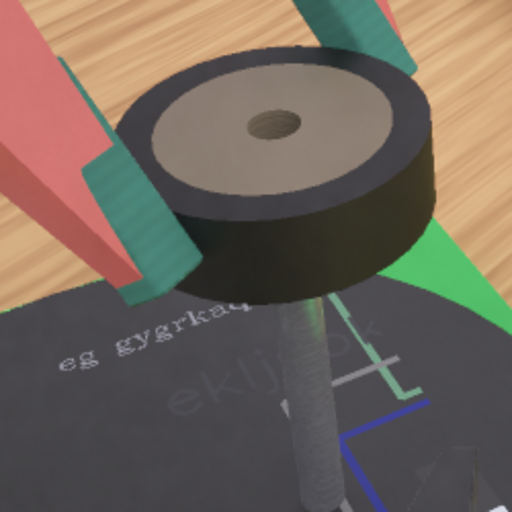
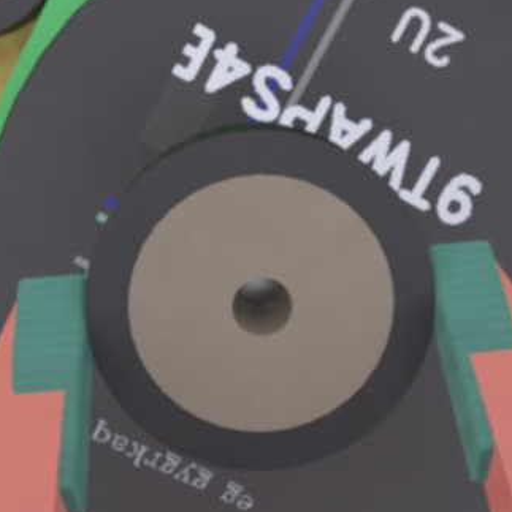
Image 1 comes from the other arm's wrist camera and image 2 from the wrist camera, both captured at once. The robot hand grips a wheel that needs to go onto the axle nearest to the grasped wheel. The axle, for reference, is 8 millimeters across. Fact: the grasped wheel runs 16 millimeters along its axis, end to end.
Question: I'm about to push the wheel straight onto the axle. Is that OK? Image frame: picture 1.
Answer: Yes. It's lined up and straight, so guide it straight on.
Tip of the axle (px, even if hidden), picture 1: (285, 208)
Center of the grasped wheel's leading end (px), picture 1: (285, 207)
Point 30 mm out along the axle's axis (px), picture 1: (263, 45)
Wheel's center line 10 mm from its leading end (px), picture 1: (278, 155)
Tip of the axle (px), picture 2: (257, 280)
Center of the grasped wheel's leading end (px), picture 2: (257, 281)
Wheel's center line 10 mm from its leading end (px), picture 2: (260, 296)
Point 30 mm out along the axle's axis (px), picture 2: (267, 334)
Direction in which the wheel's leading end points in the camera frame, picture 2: [-0.08, -0.21, 0.97]
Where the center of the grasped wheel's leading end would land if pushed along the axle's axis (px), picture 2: (257, 280)
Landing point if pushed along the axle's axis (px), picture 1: (285, 208)
